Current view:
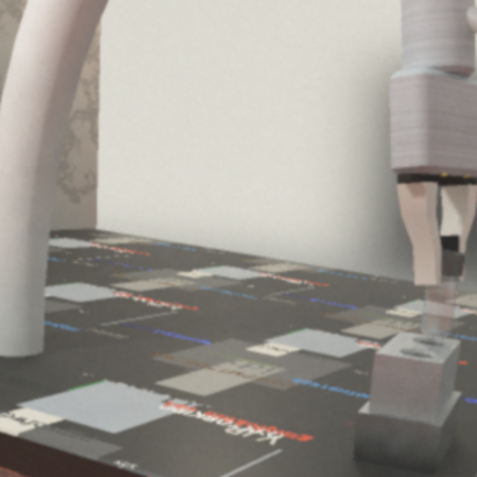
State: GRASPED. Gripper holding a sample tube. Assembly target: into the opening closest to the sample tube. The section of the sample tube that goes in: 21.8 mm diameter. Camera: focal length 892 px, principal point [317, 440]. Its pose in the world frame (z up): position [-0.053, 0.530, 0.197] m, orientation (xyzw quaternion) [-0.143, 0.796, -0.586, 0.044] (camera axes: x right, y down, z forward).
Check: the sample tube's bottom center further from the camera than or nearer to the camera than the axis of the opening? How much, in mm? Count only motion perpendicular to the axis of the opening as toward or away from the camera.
Hard to tell from this view: probably between 20 mm nearer and 4 mm further. A closer look or another angle would help.
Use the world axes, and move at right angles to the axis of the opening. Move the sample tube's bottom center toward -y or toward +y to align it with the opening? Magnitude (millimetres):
Can't tell exactly from this view: probably between 14 mm -y and 6 mm +y. I'd look again from closer, or from another side.
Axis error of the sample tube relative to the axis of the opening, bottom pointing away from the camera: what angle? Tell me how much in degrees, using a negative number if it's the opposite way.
0
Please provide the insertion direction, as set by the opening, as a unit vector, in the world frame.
[0.00, 0.00, -1.00]
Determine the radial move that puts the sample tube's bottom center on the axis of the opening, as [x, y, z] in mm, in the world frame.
[3.3, -3.9, 0.0]
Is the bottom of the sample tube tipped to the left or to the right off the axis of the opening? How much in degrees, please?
0 degrees
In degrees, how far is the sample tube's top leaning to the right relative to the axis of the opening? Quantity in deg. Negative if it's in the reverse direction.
0
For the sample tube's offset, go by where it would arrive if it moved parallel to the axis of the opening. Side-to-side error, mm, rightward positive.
3 mm
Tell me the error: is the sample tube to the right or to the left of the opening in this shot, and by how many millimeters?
To the right, 3 millimeters
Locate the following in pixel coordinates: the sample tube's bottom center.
[434, 340]
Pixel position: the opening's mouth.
[430, 341]
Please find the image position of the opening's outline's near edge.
[429, 344]
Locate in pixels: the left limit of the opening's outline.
[414, 339]
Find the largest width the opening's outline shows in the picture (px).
32 px
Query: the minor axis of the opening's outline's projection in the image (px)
6 px
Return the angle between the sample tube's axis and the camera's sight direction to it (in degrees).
79 degrees
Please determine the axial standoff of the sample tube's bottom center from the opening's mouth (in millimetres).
2 mm
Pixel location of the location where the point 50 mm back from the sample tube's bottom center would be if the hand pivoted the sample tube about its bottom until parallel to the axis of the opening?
[444, 269]
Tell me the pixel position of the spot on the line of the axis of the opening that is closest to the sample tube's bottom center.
[430, 338]
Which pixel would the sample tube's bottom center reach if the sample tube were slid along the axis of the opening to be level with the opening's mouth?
[434, 343]
